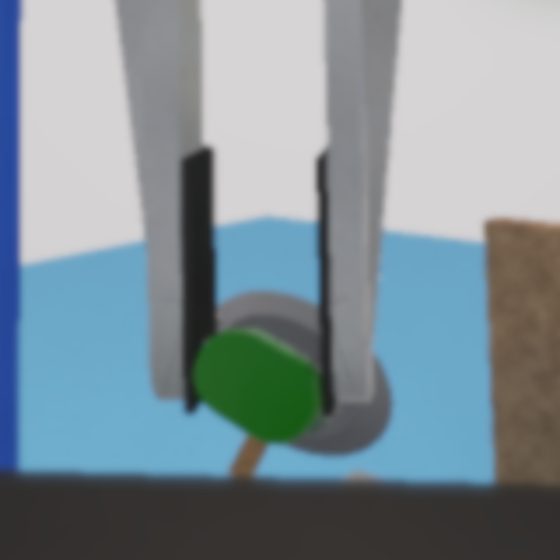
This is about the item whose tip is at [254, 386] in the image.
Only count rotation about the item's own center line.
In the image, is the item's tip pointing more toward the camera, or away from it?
toward
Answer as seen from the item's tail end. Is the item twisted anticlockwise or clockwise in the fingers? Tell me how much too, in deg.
29° anticlockwise
